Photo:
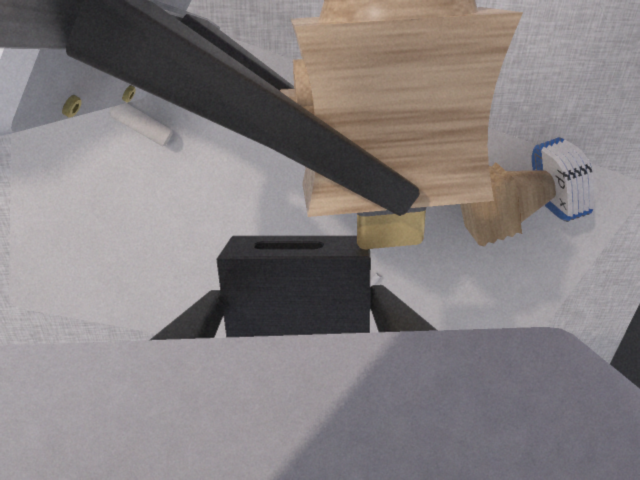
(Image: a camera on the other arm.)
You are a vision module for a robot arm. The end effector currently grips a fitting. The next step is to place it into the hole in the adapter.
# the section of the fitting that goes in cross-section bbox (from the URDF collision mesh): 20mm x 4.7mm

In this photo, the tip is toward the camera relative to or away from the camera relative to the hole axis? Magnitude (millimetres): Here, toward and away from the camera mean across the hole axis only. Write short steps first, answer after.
Tip at (390, 243), hole at (288, 245)
Gap along the axis ≈ 0.7 mm
Pushed straight in, it lands at (390, 245)
Its miss has a component of 1.9 px toward the camera
Scale that way ≈ 1.29 px/mm
Offset = 1.9 / 1.29 = 1.5 mm
So: 1.5 mm toward
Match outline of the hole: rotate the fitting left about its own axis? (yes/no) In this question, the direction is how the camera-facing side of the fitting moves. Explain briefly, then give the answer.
Across its tip, its midline runs from (359, 246) to (421, 240)
Matched to the hole, that would run from (358, 243) to (422, 243)
So it's rolled about 9° right
So: Yes
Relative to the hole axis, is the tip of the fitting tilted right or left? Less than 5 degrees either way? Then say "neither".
neither
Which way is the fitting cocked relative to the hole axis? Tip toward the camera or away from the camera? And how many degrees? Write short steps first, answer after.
If it were straight, the fitting would be seen about 67° from end-on
It's seen about 60° from end-on
Its rear end leans 67 - 60 = 7° toward the camera, so its tip points away from the camera
So: 7 degrees away
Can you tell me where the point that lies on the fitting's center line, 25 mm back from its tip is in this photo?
(392, 163)
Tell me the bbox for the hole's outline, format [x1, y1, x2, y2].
[254, 241, 322, 248]
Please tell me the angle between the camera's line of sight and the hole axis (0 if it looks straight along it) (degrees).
67
